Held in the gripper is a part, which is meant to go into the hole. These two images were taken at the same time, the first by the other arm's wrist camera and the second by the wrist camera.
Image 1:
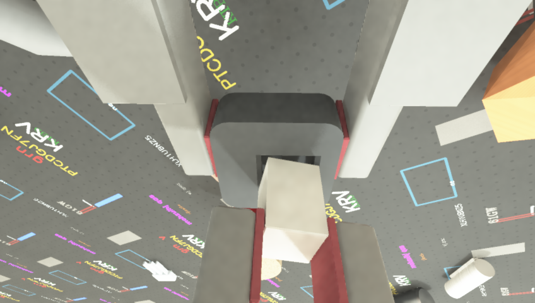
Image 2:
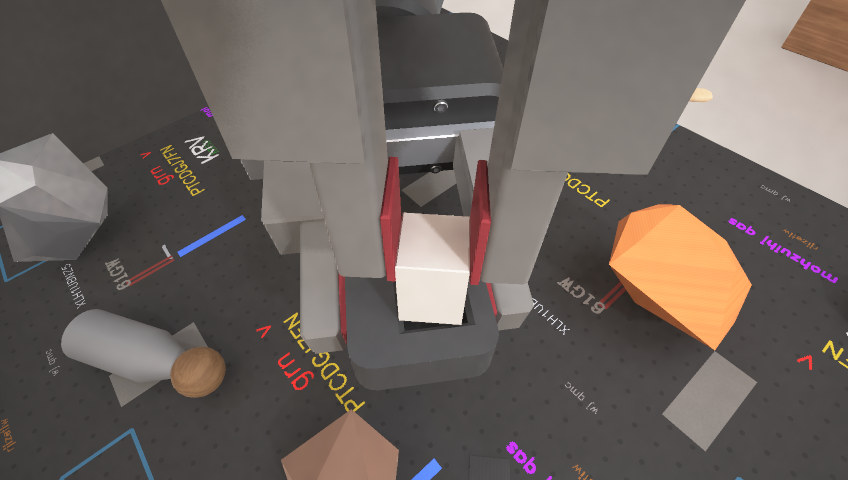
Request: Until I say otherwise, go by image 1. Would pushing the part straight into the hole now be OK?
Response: Not yet. Roll the part 12° counterclockwise, as seen from its tail end. Then guide it straight in.
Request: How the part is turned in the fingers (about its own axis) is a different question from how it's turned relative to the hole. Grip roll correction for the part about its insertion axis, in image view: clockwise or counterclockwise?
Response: counterclockwise
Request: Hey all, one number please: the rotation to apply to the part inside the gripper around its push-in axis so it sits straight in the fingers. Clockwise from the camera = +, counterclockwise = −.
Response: -2°
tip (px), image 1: x=287, y=177
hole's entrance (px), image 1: x=287, y=177
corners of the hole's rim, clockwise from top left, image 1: x=260, y=158, x=315, y=159, x=310, y=193, x=262, y=192
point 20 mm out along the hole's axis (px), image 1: x=288, y=228
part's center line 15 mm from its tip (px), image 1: x=288, y=214
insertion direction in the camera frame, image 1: [0.03, -0.70, 0.72]
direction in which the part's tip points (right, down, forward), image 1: [0.03, -0.69, 0.72]
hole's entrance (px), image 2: x=431, y=296
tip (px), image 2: x=432, y=296
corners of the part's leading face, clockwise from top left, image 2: x=405, y=269, x=462, y=273, x=461, y=325, x=398, y=320
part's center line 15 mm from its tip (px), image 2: x=433, y=265
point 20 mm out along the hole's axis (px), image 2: x=433, y=254
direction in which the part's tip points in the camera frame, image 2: [-0.01, 0.61, 0.79]
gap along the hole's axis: 0.2 mm
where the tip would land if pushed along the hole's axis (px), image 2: x=432, y=296
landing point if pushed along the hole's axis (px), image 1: x=287, y=177
